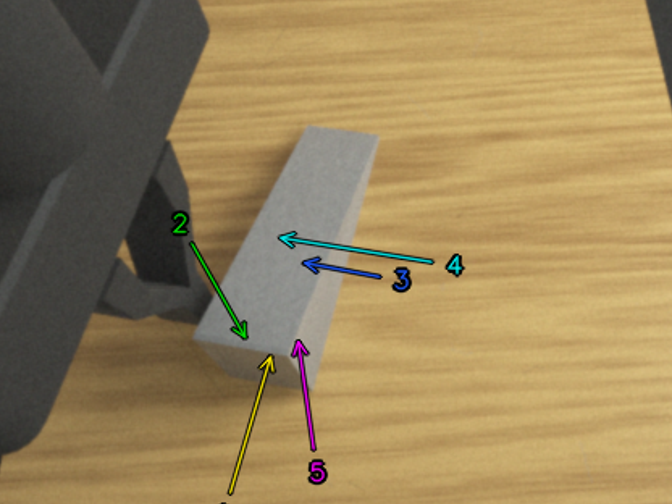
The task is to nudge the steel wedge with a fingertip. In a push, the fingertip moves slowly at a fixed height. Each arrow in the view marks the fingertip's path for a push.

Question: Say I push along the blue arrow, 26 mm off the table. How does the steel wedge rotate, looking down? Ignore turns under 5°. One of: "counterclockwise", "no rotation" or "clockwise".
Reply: no rotation
